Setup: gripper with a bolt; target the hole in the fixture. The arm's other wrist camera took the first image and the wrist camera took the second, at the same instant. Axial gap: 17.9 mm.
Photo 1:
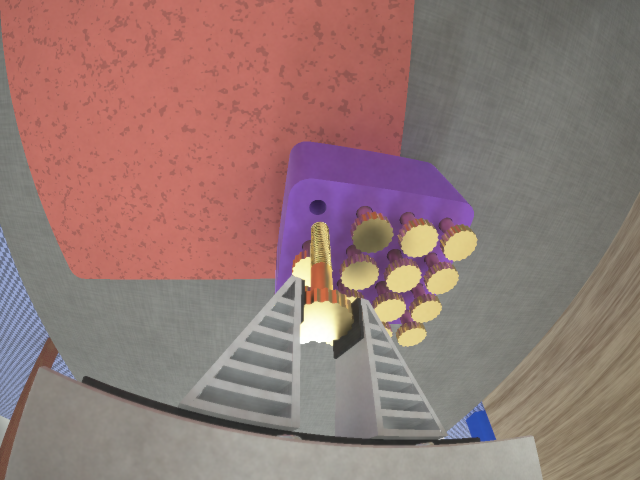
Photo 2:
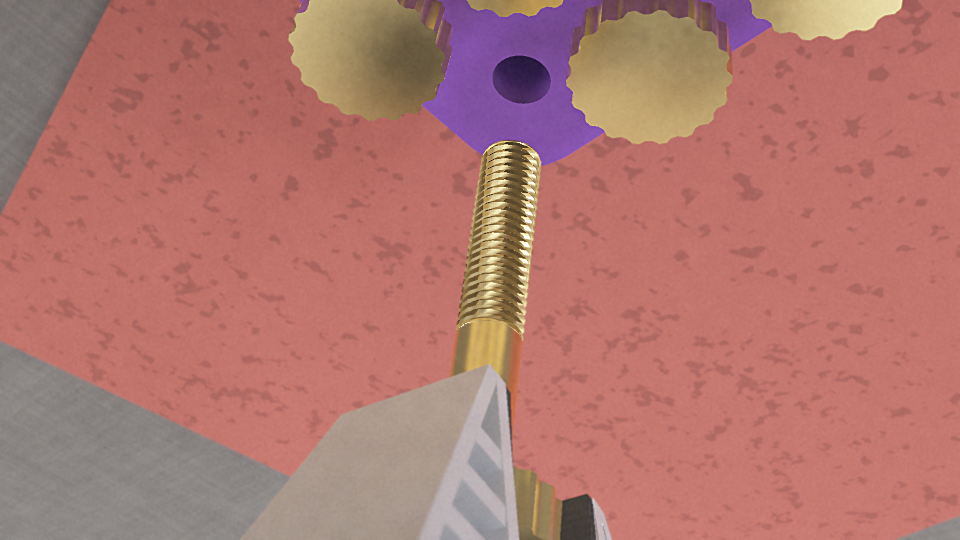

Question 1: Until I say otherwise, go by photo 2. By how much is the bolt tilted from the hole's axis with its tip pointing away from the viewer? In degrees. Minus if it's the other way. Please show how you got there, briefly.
If it were straight, the bolt would be seen about 42° from end-on
It's seen about 45° from end-on
Its rear end leans 45 - 42 = 3° away from the viewer, so its tip points toward the viewer
=> -3
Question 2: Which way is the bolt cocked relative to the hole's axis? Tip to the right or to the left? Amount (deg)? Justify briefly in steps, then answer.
Tip at (511, 159)
30 mm back along its center line: (488, 345)
If it were straight, that would be at (479, 335)
The difference has a component of 10.3 px to the right
At about 8.85 px/mm, that's 10.3 / 8.85 = 1.2 mm
Its rear end leans asin(1.2 / 30) = 2° that way, so its tip points to the left
=> 2° left
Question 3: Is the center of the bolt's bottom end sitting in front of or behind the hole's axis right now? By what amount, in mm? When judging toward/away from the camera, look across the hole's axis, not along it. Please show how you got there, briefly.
Photo 2: tip at (511, 159), hole at (521, 80)
Photo 1: tip at (319, 228), hole at (317, 207)
Let g be the gap along the axis, d the offset away from photo 2's camera, and s the offset to the right in photo 2
s ≈ 0.7 mm
In photo 2 it looks 10.4 mm out along the axis: 0.6 g + 0.8 d = 10.4
In photo 1 it looks 9.5 mm out along the axis: 0.49 g - 0.81 d + 0.31 s = 9.5
Solving: g = 18.1 mm, d = -0.5 mm
=> 0.5 mm in front
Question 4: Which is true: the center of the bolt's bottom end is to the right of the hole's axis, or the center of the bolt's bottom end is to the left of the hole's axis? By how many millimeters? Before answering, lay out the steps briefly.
Tip at (511, 159), hole at (521, 80)
Gap along the axis ≈ 17.9 mm
Pushed straight in, it lands at (526, 78)
Its miss has a component of 4.8 px to the right
Scale that way ≈ 6.93 px/mm
Offset = 4.8 / 6.93 = 0.7 mm
=> 0.7 mm right
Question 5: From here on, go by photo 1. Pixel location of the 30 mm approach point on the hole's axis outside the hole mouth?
(323, 243)
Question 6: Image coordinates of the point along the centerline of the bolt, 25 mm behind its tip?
(320, 263)
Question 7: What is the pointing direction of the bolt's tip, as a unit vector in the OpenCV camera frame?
[-0.02, -0.55, 0.83]
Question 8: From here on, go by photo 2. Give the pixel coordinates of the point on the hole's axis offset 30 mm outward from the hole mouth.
(493, 225)
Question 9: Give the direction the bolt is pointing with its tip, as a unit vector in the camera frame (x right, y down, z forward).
[0.11, -0.77, 0.63]
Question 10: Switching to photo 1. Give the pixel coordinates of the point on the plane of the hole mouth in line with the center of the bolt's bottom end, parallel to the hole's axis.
(317, 208)
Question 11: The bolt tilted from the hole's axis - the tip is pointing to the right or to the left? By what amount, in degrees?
3° right
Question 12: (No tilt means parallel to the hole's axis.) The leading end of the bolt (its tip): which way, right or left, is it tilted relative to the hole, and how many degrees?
Right, 3°
